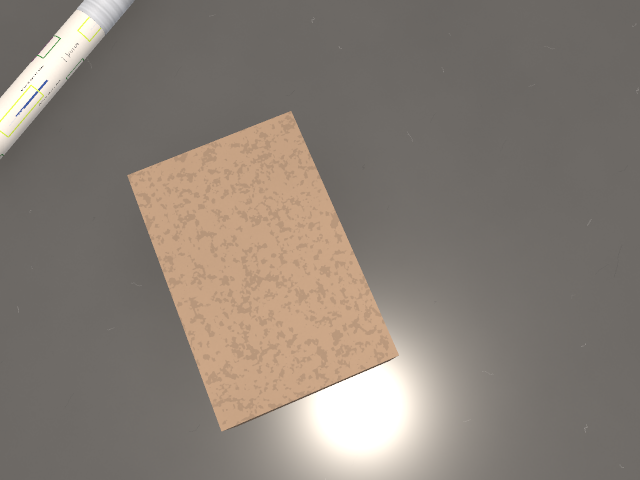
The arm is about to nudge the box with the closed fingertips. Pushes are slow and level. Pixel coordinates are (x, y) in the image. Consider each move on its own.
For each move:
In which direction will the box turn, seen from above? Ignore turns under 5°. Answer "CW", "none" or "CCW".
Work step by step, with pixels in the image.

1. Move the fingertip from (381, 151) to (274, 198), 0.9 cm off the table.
Center of mass: (263, 271)
Looking along the push, its line passes 3.0 cm right of the center of mass.
Pushing on the right turns it counterclockwise.
Answer: CCW

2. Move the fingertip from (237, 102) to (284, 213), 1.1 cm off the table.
Center of mass: (263, 271)
Looking along the push, its line passes 1.7 cm left of the center of mass.
Pushing on the left turns it clockwise.
Answer: CW

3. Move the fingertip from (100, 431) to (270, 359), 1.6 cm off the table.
Center of mass: (263, 271)
Looking along the push, its line passes 3.3 cm right of the center of mass.
Pushing on the right turns it counterclockwise.
Answer: CCW

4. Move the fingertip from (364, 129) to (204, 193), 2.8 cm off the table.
Center of mass: (263, 271)
Looking along the push, its line passes 3.7 cm right of the center of mass.
Pushing on the right turns it counterclockwise.
Answer: CCW

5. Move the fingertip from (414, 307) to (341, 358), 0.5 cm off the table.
Center of mass: (263, 271)
Looking along the push, its line passes 4.5 cm left of the center of mass.
Pushing on the left turns it clockwise.
Answer: CW

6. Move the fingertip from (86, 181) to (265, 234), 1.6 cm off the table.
Center of mass: (263, 271)
Looking along the push, its line passes 1.6 cm left of the center of mass.
Pushing on the left turns it clockwise.
Answer: CW
